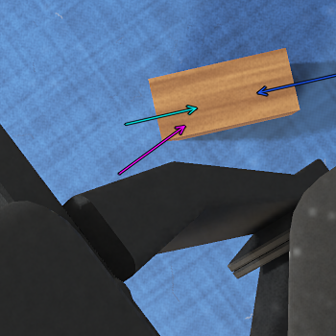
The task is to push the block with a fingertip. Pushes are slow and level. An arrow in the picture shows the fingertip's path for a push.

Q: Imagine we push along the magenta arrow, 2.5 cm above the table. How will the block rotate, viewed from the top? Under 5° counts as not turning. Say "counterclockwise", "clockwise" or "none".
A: none

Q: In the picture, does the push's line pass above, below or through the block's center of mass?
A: Through it

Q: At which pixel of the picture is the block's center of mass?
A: (226, 98)

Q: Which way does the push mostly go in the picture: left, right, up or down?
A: right

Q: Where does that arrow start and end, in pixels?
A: From (119, 173) to (184, 126)
